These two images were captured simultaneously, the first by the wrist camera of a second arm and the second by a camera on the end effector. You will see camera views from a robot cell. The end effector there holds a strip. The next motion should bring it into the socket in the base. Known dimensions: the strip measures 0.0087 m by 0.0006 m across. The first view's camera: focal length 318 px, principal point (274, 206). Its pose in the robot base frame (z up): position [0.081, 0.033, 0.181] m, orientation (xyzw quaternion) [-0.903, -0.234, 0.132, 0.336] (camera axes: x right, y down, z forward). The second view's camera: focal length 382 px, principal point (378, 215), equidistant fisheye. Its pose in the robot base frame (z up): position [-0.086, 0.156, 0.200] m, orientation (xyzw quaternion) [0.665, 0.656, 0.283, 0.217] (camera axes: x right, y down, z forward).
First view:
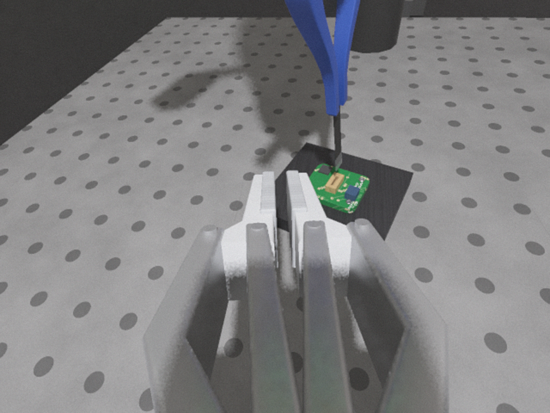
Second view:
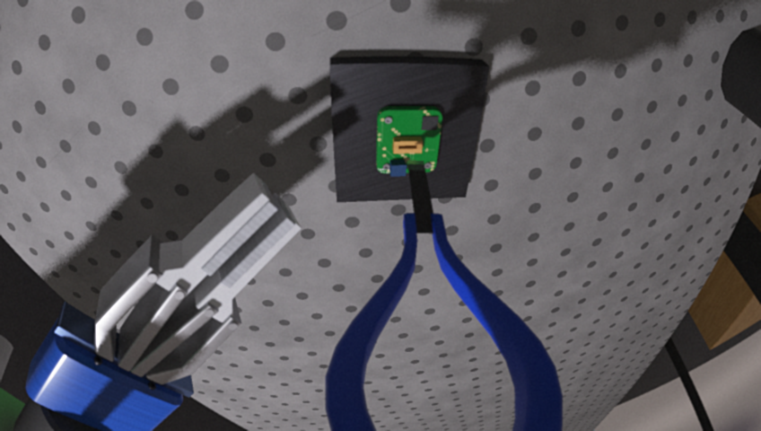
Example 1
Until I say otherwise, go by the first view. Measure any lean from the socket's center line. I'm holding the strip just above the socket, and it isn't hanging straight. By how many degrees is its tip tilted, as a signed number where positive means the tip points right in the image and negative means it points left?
5°

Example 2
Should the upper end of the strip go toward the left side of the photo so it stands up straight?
No

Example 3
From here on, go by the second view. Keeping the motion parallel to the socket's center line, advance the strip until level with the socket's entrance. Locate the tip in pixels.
(411, 149)

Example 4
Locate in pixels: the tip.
(415, 160)

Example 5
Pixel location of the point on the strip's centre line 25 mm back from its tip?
(419, 187)

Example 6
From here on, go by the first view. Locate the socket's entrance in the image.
(334, 180)

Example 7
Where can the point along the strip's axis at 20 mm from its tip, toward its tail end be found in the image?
(337, 143)

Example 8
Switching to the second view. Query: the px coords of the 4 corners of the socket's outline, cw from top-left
(399, 146), (417, 145), (416, 148), (399, 149)

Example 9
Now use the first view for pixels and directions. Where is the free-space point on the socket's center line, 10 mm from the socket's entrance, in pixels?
(335, 169)

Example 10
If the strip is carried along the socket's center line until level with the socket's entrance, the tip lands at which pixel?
(337, 179)

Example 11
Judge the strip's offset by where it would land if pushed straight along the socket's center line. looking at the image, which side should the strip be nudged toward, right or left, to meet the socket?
left

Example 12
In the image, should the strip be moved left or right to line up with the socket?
Left

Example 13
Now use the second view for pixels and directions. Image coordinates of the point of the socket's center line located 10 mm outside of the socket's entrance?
(411, 157)

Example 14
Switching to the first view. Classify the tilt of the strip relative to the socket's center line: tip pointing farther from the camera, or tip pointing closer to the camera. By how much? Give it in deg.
4° farther

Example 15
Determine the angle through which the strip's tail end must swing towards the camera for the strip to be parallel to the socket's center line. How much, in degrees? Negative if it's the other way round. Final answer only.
-4

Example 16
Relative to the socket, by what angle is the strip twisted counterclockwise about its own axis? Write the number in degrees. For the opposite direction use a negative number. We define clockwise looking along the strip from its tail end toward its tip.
-2

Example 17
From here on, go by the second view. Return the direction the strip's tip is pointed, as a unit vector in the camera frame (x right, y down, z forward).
[0.00, -0.61, 0.79]

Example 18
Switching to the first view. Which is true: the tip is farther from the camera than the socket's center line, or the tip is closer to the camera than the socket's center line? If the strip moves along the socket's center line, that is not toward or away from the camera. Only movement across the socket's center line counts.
Farther

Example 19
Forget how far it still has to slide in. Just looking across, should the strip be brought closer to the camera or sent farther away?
closer

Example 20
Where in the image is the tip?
(338, 166)

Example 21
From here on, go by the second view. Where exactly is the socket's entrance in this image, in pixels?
(408, 147)

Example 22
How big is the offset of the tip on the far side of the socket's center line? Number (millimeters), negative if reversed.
2

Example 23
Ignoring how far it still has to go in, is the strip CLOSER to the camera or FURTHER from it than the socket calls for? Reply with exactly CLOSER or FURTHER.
FURTHER
